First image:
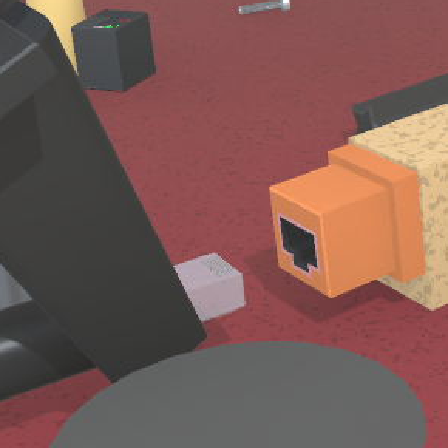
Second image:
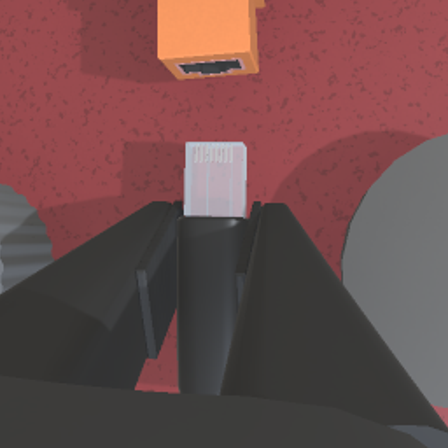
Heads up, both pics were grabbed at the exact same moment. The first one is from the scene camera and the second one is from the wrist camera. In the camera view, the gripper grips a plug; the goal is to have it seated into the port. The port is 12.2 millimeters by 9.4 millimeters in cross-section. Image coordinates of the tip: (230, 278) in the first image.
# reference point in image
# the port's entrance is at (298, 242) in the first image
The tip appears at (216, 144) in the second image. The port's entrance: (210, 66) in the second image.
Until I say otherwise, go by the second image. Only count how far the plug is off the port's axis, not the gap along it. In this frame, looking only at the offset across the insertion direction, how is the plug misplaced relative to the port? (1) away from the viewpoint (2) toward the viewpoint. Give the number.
1

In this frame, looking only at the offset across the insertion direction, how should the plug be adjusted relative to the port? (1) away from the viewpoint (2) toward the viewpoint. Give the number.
2

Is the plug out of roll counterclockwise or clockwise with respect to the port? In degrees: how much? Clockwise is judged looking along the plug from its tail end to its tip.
0.0 degrees

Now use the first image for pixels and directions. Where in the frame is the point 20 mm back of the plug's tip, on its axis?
(133, 310)

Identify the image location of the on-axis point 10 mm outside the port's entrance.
(255, 259)

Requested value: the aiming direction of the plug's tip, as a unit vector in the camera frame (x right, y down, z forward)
[0.86, -0.21, 0.47]

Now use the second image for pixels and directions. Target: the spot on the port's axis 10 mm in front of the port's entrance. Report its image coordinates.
(212, 114)

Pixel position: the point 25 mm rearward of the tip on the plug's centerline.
(214, 267)

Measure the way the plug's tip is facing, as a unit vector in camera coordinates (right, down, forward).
[0.00, -0.98, 0.18]

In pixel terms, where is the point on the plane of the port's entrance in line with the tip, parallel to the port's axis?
(213, 68)

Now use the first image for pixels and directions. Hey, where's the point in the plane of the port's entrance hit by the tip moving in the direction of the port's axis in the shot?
(299, 250)

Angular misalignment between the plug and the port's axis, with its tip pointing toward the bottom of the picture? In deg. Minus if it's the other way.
+3.0

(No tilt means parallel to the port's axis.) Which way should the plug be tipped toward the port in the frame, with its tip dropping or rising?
rising
